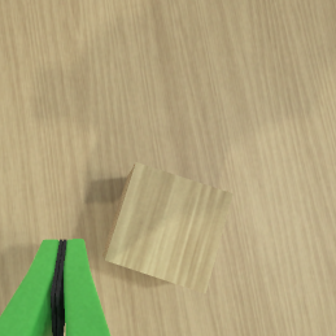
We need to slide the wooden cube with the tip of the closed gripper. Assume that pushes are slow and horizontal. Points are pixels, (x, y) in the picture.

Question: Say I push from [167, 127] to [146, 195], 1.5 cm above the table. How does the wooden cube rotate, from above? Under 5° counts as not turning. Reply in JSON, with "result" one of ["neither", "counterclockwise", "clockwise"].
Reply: {"result": "counterclockwise"}
